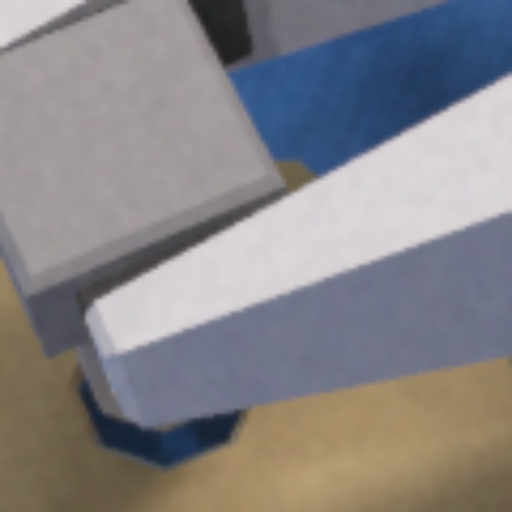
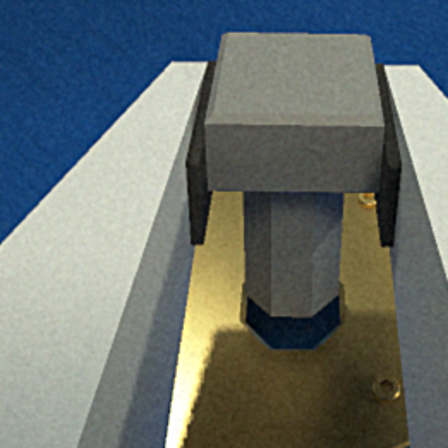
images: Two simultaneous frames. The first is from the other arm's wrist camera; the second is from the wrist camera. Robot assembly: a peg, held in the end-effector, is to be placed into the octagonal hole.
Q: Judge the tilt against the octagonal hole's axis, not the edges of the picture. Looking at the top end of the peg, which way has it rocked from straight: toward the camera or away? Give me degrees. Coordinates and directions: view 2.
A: Away from the camera, 4°
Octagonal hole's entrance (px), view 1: [165, 383]
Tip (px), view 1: [162, 354]
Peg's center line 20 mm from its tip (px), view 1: [134, 249]
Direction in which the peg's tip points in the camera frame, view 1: [0.13, 0.50, 0.86]
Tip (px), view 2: [292, 278]
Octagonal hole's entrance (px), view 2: [293, 302]
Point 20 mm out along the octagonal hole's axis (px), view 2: [294, 218]
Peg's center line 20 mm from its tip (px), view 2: [293, 182]
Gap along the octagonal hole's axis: 5.9 mm
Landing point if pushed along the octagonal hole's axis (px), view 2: [291, 302]
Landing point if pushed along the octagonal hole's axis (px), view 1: [165, 385]
